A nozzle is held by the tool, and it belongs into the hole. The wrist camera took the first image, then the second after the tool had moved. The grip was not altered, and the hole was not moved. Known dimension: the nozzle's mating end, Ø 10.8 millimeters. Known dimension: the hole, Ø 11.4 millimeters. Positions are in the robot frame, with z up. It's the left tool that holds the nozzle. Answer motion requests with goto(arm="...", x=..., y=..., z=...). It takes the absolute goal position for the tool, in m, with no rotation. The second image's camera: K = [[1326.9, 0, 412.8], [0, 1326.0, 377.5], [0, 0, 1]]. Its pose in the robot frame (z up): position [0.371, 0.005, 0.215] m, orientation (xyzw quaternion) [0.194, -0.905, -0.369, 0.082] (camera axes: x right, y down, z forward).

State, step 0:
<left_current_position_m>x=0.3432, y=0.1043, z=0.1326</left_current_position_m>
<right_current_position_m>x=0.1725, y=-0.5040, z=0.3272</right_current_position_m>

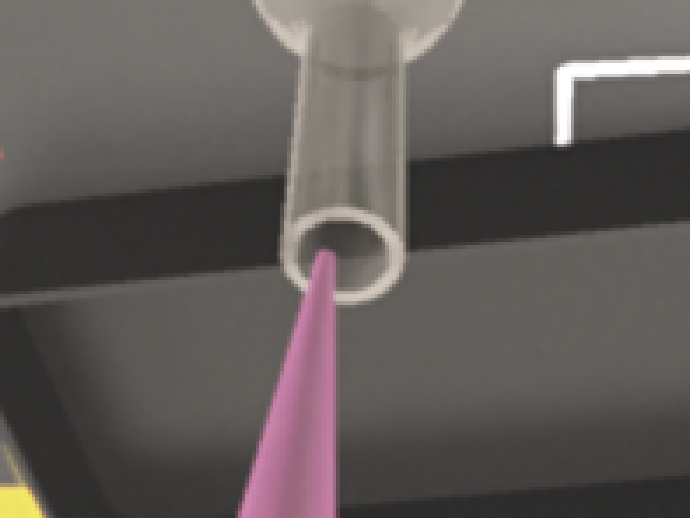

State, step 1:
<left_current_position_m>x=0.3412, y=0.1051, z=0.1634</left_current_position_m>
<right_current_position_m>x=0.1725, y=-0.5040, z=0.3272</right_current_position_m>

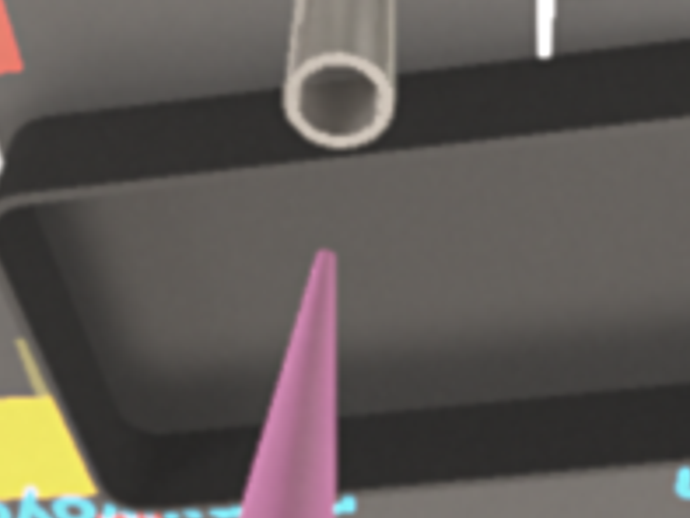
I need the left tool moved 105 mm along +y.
goto(arm="left", x=0.3412, y=0.2101, z=0.1634)
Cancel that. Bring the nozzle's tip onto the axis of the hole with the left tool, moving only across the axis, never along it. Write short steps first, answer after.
Now at x=0.3412, y=0.1051, z=0.1634
Move by x=-0.0001, y=-0.0008, z=0.0000
x: 0.3412 - 0.0001 = 0.3411
y: 0.1051 - 0.0008 = 0.1043
z: 0.1634 + 0.0000 = 0.1634
=> goto(arm="left", x=0.3411, y=0.1043, z=0.1634)
